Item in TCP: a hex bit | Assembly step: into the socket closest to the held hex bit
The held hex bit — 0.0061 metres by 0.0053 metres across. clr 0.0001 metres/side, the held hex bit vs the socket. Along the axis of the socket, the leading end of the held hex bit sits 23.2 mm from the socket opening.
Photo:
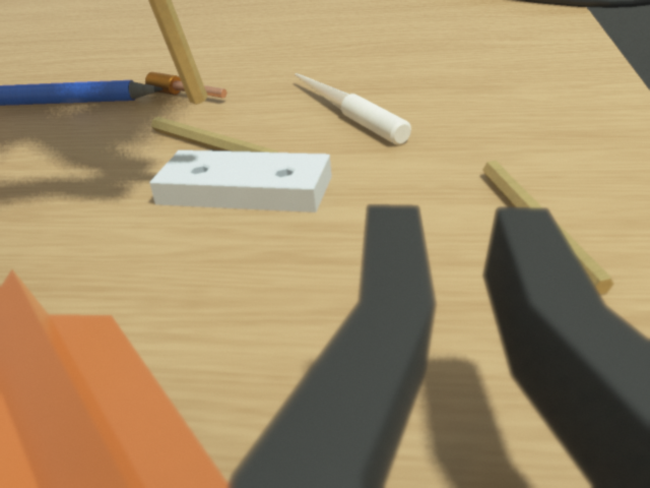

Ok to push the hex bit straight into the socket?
No. Swing the hex bit's top 9° to the right and 8° away from the viewer, pivoting on its tip. Move the hex bit 0.45 cm to the left and 0.11 cm toward the viewer. Then guide it straight in.
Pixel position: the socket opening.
(199, 168)
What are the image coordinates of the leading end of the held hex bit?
(199, 99)
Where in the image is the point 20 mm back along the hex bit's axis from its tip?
(176, 42)
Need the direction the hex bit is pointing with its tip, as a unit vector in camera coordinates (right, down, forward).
[0.20, 0.70, 0.69]
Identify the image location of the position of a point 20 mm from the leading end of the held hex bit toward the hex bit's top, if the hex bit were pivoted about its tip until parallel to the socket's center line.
(186, 36)
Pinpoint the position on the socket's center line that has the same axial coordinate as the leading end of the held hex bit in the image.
(185, 103)
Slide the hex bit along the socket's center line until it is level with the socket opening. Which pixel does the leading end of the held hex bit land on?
(212, 164)
